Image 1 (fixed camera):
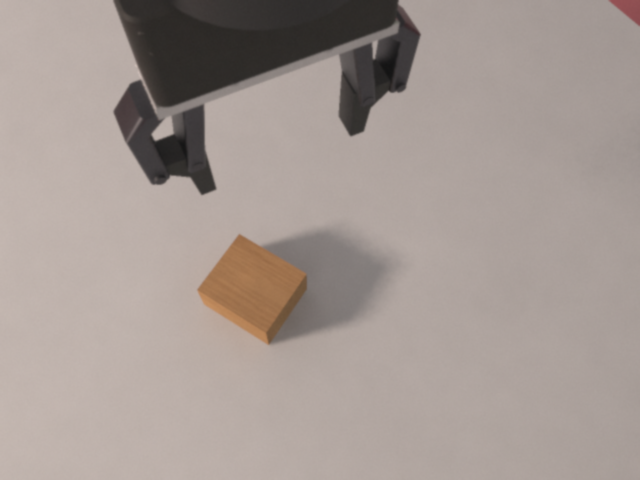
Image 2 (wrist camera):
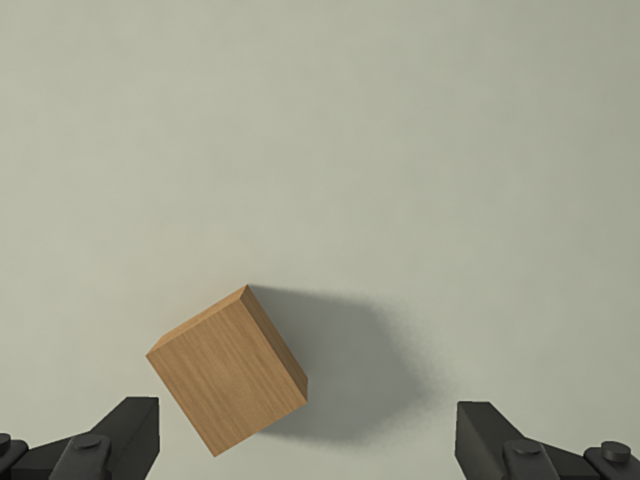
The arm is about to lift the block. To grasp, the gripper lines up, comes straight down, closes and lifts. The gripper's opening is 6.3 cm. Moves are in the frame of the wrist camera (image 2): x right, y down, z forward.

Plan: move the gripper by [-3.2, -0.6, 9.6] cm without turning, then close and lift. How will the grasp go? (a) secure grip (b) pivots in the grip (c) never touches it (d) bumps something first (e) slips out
a
